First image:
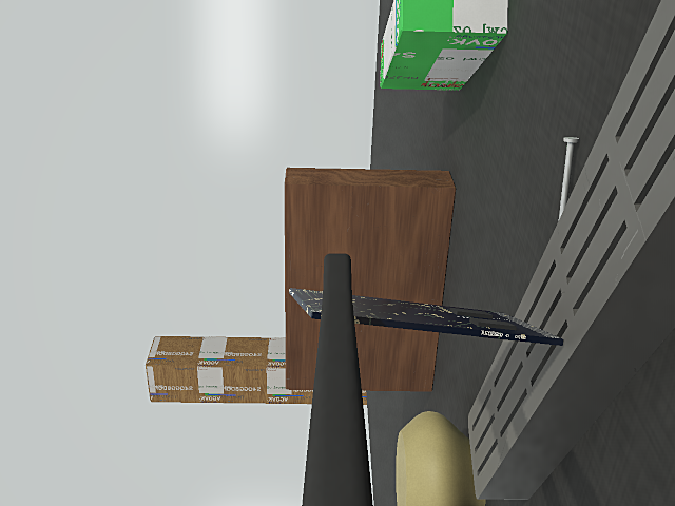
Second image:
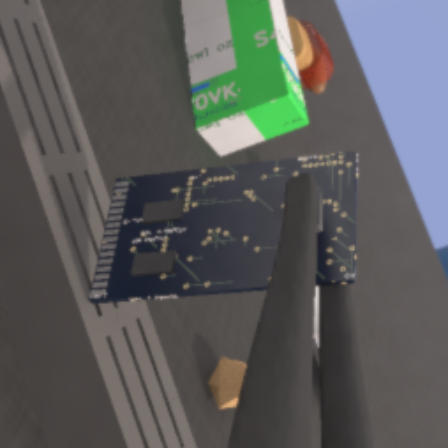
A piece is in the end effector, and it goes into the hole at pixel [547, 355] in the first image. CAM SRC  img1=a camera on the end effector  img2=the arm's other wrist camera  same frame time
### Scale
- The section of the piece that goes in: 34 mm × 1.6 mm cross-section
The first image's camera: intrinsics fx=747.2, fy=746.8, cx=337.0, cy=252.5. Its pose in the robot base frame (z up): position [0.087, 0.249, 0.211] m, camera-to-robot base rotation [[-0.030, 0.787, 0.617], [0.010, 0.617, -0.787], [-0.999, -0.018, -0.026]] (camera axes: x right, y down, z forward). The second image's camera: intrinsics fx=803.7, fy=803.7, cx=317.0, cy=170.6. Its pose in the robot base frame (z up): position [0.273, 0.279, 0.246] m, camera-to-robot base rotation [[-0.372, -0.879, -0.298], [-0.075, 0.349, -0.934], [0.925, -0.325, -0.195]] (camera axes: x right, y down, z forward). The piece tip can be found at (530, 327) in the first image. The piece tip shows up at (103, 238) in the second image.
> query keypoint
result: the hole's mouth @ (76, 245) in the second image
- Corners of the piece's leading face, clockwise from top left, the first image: (503, 312), (564, 339), (563, 345), (502, 318)
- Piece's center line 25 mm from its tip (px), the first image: (440, 317)
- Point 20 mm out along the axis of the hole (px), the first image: (469, 354)
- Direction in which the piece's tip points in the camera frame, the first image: [0.97, 0.12, 0.22]
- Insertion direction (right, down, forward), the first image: [1.00, 0.02, 0.03]
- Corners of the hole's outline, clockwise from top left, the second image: (49, 175), (53, 174), (102, 315), (98, 317)
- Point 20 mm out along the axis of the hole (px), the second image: (152, 218)
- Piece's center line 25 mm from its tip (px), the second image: (202, 228)
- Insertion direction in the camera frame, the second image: [-0.93, 0.32, 0.20]
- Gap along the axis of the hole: 3.3 mm
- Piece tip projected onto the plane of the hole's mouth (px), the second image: (91, 242)
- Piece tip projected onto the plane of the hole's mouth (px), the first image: (543, 328)
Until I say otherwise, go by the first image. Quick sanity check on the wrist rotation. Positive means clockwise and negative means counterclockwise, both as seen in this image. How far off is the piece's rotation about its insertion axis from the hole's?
39.5°
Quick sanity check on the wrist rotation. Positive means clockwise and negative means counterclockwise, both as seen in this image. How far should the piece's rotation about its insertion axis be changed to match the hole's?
-39.5°
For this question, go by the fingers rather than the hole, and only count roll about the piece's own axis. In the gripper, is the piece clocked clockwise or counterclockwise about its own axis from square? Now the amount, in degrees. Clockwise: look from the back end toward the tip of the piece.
Counterclockwise, 22.5°
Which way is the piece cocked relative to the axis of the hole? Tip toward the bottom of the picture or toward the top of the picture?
Down
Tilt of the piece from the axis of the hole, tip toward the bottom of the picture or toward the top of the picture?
Down
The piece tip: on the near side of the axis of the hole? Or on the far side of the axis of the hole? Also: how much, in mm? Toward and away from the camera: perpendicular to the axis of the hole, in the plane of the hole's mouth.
Far side, 3.1 mm
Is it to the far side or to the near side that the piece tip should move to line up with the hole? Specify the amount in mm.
Near side, 3.1 mm
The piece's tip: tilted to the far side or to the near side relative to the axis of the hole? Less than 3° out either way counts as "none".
Far side
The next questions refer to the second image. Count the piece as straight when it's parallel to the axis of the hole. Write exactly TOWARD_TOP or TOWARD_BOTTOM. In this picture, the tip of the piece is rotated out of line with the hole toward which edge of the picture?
TOWARD_TOP
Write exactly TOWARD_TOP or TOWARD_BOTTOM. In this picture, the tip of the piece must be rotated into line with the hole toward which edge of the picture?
TOWARD_BOTTOM
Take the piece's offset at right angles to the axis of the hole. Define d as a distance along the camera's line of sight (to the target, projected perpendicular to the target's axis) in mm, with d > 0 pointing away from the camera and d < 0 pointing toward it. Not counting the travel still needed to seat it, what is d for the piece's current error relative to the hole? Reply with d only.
7.6
